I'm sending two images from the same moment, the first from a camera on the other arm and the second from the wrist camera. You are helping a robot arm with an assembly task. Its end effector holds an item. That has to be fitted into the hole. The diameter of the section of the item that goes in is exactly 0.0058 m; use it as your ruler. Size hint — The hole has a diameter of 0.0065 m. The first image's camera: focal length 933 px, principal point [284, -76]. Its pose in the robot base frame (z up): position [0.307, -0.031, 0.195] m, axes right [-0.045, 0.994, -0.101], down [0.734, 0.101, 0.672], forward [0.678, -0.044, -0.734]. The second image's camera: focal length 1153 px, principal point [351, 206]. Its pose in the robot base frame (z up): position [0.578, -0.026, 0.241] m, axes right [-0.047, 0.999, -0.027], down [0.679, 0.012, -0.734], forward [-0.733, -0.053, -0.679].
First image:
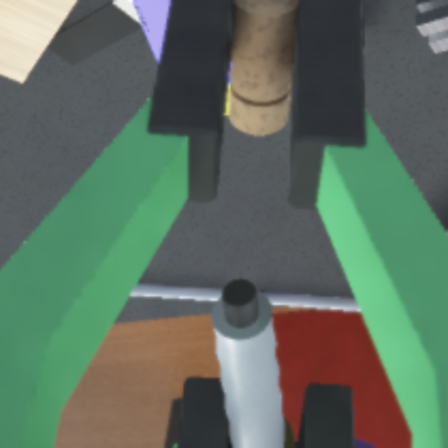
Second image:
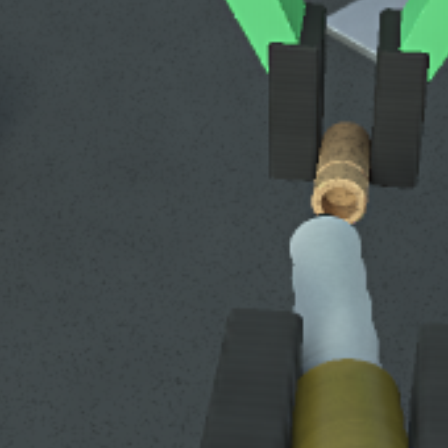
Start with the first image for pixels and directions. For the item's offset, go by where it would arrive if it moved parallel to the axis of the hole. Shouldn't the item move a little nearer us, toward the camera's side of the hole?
No

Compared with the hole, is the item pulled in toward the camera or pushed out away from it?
Pulled in

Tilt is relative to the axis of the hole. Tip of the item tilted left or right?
Left

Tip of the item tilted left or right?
Left
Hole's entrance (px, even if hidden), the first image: [258, 116]
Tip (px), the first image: [239, 292]
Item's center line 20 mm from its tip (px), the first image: [249, 370]
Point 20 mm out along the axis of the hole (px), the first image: [252, 205]
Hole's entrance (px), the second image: [339, 203]
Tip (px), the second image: [323, 229]
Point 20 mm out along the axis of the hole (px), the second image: [331, 265]
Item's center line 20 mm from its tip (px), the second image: [332, 305]
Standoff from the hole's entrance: 28 mm
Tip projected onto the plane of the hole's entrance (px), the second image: [335, 144]
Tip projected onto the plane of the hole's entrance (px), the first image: [247, 167]

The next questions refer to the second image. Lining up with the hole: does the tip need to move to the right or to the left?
Right
